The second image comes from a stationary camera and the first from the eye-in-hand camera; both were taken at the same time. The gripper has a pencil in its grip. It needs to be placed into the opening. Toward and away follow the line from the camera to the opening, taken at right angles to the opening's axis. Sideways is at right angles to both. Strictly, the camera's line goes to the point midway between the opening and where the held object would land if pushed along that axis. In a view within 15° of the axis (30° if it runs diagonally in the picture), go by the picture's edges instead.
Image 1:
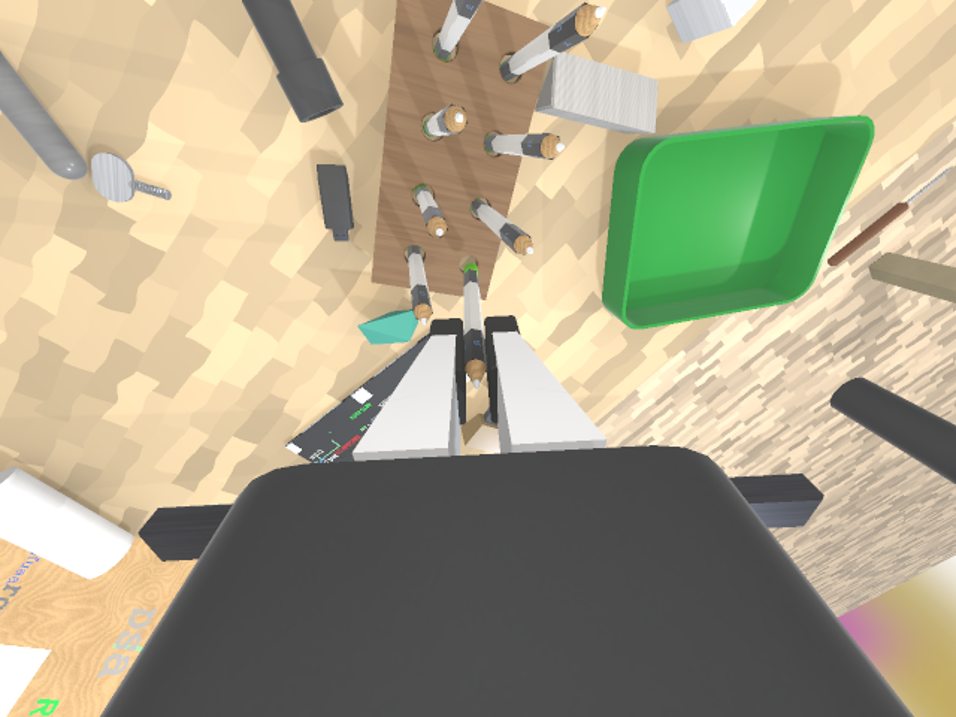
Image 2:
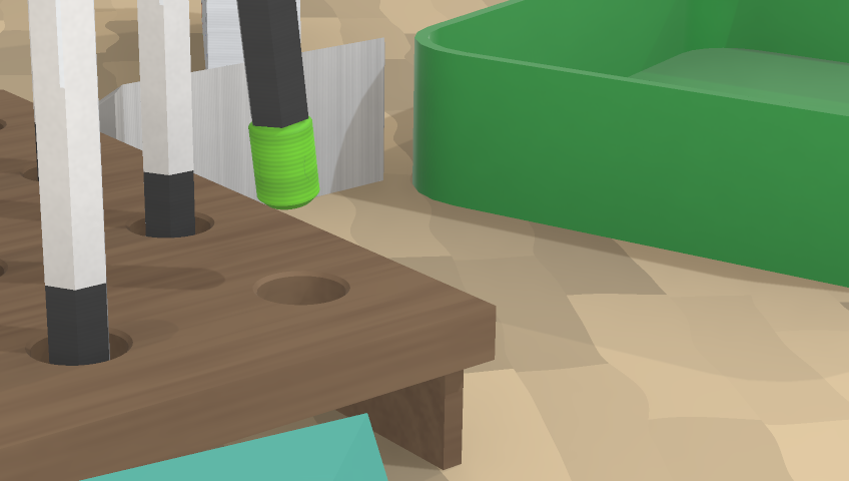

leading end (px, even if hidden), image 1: (470, 269)
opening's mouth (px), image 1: (468, 265)
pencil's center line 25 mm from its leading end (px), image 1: (471, 284)
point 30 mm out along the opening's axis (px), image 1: (478, 282)
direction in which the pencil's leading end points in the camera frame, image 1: [-0.03, -0.52, 0.85]
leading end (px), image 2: (289, 199)
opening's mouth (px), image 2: (301, 287)
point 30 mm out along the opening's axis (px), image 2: (299, 52)
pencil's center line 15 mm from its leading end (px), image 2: (276, 86)
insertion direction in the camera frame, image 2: [-0.01, 0.95, 0.32]
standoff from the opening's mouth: 11 mm
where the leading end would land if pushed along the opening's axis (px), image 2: (290, 286)
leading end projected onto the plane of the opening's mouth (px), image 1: (467, 263)
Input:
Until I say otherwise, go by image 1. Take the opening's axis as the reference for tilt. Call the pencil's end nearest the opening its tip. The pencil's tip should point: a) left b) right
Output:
a
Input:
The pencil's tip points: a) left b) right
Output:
b
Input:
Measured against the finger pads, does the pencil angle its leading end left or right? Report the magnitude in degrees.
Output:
0.0°
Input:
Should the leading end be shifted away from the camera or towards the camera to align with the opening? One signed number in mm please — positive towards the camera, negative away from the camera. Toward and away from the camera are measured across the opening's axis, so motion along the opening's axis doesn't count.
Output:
-1
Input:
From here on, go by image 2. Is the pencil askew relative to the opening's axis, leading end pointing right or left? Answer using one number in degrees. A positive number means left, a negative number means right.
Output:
-5.5
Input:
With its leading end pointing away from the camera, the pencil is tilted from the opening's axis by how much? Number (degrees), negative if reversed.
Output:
6.9
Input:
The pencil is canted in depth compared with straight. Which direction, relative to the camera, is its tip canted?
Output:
Away from the camera
